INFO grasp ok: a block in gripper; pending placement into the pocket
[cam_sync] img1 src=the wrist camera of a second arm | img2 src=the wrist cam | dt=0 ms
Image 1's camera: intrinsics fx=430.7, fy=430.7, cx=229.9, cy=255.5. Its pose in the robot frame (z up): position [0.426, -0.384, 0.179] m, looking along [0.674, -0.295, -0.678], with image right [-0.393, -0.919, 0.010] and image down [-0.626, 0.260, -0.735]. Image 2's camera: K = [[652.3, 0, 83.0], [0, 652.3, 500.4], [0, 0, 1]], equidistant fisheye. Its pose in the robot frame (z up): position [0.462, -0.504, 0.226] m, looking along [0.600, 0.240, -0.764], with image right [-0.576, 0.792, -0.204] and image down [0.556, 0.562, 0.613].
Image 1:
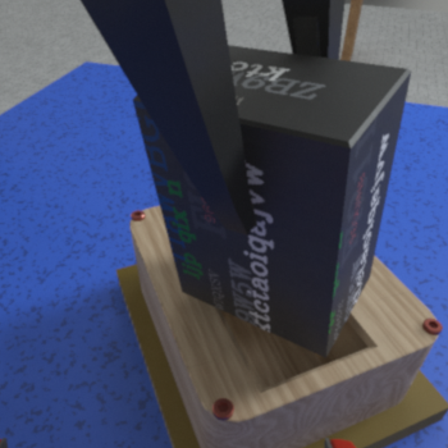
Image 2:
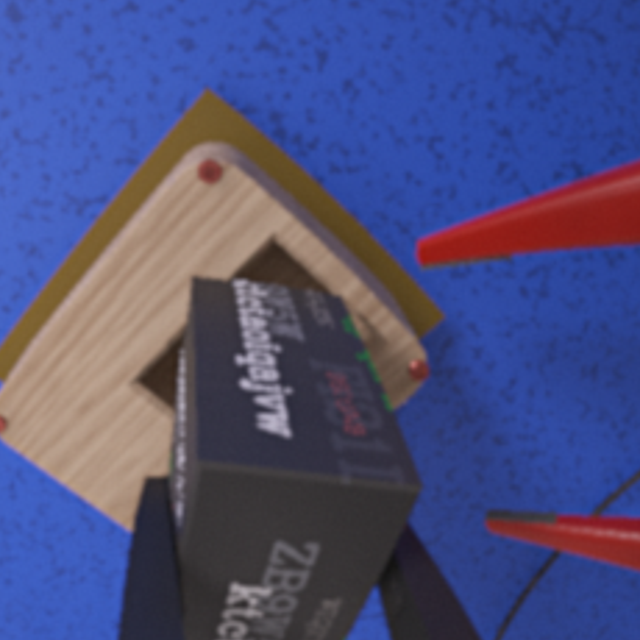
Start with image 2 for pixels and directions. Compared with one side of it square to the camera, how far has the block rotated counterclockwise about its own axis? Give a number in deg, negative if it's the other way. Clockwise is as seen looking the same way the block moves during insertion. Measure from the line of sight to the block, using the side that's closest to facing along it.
-17
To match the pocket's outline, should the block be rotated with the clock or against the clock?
with
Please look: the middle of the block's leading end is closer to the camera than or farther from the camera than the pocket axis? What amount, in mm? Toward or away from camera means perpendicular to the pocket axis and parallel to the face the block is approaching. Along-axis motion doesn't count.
1.7 mm farther
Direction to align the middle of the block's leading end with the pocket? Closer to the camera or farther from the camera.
Closer
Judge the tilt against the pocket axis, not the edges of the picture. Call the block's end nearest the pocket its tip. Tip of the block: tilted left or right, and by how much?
Left by 4°
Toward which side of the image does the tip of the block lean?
Left
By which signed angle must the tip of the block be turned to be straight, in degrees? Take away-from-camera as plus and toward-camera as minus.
+5°
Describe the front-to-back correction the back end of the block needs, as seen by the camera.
Leaning toward the camera
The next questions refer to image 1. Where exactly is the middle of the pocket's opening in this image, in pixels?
[276, 301]
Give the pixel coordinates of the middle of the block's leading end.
[275, 286]
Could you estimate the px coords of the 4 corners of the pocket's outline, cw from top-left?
[198, 265], [287, 240], [370, 344], [262, 385]
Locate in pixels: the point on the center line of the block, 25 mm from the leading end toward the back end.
[273, 236]
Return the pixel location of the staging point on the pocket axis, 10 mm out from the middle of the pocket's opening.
[279, 283]
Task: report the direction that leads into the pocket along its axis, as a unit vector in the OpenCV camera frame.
[-0.01, 0.74, 0.68]
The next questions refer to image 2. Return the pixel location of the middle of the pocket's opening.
[255, 362]
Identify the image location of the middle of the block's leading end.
[249, 377]
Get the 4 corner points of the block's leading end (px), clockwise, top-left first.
[194, 277], [336, 296], [293, 461], [172, 448]
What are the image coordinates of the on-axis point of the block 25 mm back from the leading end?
[257, 429]
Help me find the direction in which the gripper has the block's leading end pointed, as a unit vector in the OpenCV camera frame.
[0.13, -0.67, 0.73]
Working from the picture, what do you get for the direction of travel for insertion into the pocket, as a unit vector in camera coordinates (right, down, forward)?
[0.20, -0.61, 0.76]
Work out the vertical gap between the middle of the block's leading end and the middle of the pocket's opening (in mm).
6.0
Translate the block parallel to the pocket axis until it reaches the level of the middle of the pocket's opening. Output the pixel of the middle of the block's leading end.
[249, 367]
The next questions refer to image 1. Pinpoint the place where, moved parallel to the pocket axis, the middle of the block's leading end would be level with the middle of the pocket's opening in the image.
[273, 296]
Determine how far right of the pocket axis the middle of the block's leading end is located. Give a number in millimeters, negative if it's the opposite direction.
-1.3
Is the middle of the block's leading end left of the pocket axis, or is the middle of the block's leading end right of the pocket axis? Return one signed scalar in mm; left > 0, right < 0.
1.3
